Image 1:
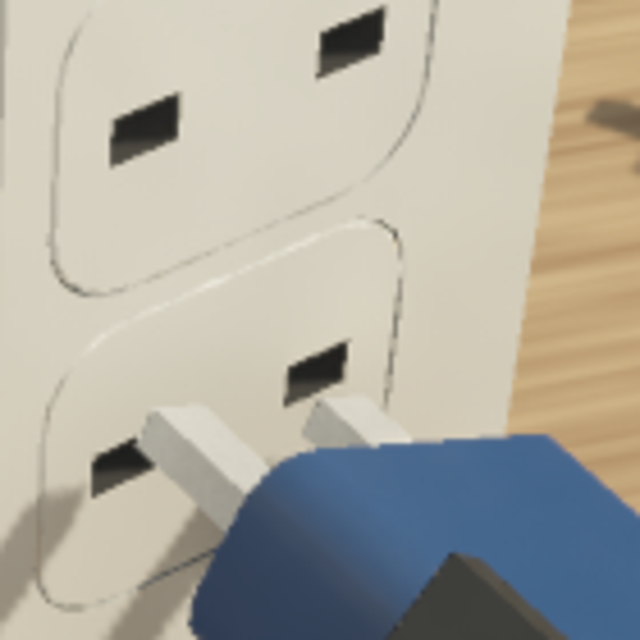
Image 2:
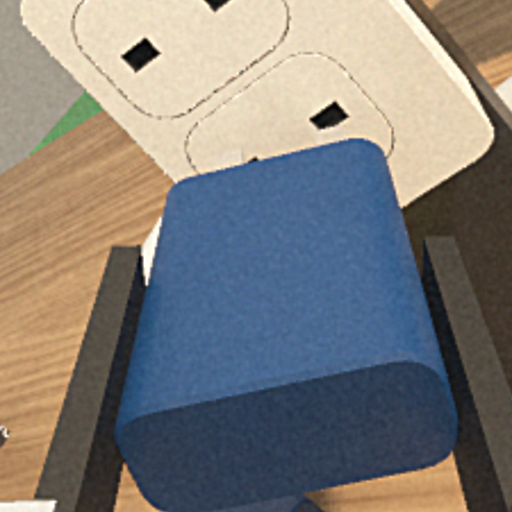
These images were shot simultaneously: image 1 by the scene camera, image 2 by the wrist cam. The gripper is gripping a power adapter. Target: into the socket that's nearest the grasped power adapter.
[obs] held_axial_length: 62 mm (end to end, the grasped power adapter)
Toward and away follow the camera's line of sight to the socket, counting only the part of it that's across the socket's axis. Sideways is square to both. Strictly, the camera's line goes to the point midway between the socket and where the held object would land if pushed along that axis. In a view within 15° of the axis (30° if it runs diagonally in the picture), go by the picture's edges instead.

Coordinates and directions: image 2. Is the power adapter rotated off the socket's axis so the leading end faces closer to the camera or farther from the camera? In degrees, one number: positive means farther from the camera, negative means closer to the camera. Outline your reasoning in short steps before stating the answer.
Leading end at (280, 146)
50 mm back along its center line: (285, 356)
If it were straight, that would be at (266, 340)
The difference has a component of 15.4 px farther from the camera
At about 5.74 px/mm, that's 15.4 / 5.74 = 2.7 mm
Its tail end leans asin(2.7 / 50) = 3° that way, so its leading end points closer to the camera
Final answer: -3

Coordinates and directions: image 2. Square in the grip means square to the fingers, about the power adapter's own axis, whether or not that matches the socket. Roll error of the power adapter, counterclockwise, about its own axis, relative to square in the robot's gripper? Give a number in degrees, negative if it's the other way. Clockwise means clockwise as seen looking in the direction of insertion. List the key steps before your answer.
Across its leading end, its midline runs from (215, 161) to (345, 130)
Square in the fingers, that would run from (213, 148) to (347, 144)
So it's rolled about 14° counterclockwise
Final answer: 14

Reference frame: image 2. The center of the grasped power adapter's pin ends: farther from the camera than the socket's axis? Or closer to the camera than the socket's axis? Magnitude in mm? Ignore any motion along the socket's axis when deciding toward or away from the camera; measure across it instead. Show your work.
Image 2: leading end at (280, 146), socket at (288, 145)
Image 1: leading end at (249, 416), socket at (221, 417)
Let g be the gap along the axis, d the offset away from image 2's camera, and s the offset to the right in image 2
s ≈ -1.8 mm
In image 2 it looks 0.2 mm out along the axis: 0.52 g + 0.85 d + 0.01 s = 0.2
In image 1 it looks 1.9 mm out along the axis: 0.82 g + 0.09 d + 0.57 s = 1.9
Solving: g = 3.8 mm, d = -2.1 mm
Final answer: Closer, 2.1 mm

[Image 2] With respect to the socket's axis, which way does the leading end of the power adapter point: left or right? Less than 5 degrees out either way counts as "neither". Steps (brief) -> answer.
Leading end at (280, 146)
50 mm back along its center line: (285, 356)
If it were straight, that would be at (266, 340)
The difference has a component of 20.8 px right
At about 7.24 px/mm, that's 20.8 / 7.24 = 2.9 mm
Its tail end leans asin(2.9 / 50) = 3° that way, so its leading end points left
Final answer: neither

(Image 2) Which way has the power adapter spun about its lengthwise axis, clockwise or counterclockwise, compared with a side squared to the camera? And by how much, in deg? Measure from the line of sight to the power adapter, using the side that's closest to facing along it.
Counterclockwise, 14 degrees

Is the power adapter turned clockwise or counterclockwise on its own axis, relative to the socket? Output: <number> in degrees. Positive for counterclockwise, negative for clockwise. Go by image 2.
-24
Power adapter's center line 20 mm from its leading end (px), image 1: (394, 551)
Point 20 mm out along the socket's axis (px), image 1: (364, 538)
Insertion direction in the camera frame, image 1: [-0.57, -0.59, 0.57]
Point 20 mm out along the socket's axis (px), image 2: (286, 202)
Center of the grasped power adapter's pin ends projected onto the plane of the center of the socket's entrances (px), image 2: (281, 137)
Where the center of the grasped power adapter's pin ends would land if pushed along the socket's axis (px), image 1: (223, 394)
